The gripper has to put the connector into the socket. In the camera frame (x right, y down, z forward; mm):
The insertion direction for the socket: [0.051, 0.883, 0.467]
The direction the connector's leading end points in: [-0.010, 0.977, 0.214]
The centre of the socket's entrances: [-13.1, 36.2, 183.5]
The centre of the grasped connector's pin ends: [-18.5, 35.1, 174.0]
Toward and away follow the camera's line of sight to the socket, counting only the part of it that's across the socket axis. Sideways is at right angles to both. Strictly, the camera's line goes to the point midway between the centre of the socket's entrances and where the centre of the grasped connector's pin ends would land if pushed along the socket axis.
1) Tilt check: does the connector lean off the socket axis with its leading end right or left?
left
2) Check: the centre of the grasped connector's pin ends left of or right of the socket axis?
left
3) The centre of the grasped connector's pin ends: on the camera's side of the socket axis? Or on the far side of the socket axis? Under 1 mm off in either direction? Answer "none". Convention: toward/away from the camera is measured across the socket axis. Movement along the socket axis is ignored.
camera's side
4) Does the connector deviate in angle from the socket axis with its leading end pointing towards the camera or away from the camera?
towards
